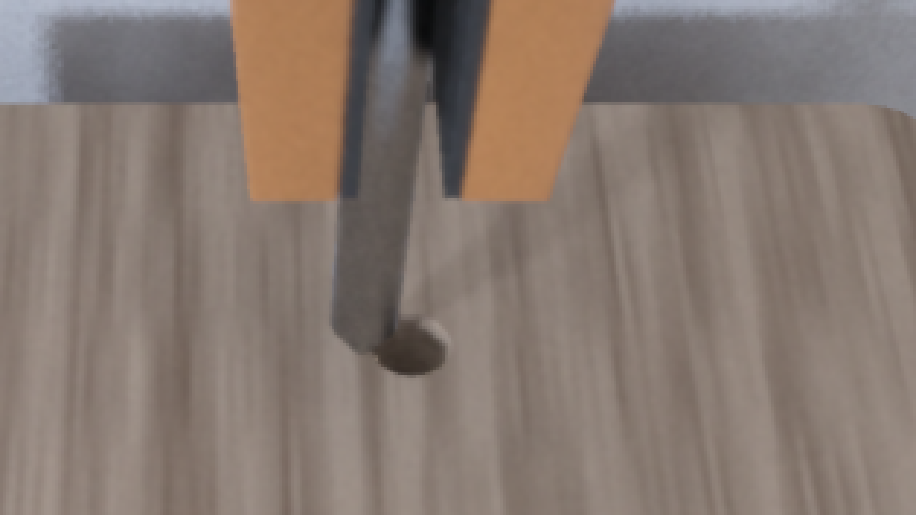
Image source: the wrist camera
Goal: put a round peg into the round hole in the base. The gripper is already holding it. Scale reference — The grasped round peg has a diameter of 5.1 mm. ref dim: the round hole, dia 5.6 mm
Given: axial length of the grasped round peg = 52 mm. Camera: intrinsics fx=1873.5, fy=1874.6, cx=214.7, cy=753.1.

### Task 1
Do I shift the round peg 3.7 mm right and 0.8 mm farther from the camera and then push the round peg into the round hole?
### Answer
Yes. It's already straight, so go ahead.
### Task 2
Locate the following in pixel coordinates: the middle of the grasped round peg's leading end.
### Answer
(361, 347)
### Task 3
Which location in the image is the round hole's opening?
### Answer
(410, 345)
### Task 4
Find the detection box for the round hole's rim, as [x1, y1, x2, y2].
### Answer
[373, 317, 448, 373]
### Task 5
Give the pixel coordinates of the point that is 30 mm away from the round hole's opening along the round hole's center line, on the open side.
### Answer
(455, 7)
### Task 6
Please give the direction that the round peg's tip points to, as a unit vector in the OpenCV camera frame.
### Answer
[0.00, 0.50, 0.87]
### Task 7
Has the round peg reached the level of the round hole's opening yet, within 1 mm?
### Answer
Yes
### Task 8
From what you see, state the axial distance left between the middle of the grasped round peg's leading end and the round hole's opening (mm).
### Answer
0.1 mm
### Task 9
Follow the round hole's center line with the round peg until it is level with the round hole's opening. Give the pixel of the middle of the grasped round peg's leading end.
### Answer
(361, 348)
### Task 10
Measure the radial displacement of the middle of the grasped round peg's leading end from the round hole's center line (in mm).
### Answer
3.8 mm
